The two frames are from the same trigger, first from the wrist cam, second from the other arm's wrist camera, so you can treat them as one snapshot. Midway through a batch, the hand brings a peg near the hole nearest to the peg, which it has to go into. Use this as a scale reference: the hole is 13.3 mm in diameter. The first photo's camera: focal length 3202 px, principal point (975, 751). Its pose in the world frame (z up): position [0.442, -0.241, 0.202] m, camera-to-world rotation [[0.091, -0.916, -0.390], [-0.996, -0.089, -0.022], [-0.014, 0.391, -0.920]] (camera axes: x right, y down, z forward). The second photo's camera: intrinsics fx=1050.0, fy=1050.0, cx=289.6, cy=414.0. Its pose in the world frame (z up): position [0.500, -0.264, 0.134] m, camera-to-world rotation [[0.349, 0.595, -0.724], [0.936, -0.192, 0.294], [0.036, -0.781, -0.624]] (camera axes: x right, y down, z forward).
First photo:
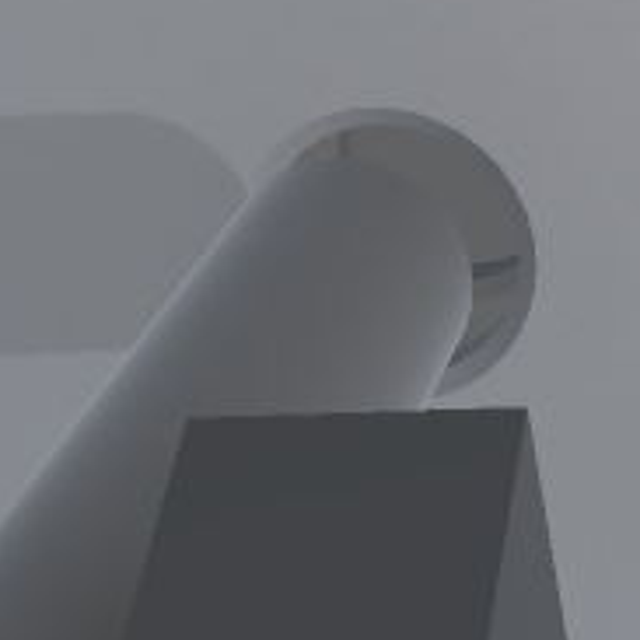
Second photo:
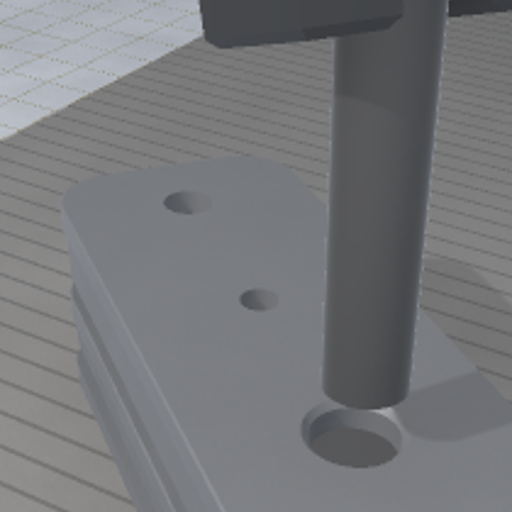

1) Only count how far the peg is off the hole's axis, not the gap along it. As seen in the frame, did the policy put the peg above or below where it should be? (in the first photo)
Above

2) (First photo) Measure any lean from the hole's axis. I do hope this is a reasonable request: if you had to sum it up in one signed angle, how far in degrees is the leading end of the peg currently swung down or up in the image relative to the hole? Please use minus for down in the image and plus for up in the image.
+3°

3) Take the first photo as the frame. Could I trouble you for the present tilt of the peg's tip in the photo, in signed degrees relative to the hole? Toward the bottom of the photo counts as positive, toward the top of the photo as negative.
-3°
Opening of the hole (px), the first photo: (385, 257)
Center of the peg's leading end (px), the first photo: (348, 279)
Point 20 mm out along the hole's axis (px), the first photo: (305, 367)
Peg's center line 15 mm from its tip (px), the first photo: (284, 382)
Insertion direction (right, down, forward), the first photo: [0.01, -0.39, 0.92]
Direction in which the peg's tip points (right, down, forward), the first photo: [0.01, -0.44, 0.90]
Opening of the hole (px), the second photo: (355, 431)
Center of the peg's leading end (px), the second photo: (365, 383)
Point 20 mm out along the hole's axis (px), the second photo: (367, 310)
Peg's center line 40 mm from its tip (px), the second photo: (385, 86)
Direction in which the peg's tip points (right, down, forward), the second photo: [-0.01, 0.81, 0.59]
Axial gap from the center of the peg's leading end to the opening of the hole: 9 mm
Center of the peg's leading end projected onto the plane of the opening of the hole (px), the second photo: (360, 436)
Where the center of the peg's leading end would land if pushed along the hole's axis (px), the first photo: (383, 233)

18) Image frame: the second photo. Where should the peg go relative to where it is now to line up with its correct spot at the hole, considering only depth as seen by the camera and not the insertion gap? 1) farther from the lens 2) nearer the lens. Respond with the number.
1

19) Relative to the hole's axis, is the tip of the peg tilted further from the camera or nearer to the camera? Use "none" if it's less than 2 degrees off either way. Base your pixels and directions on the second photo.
Nearer

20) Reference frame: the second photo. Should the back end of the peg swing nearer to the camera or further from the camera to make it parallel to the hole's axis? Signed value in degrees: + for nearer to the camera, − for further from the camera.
2
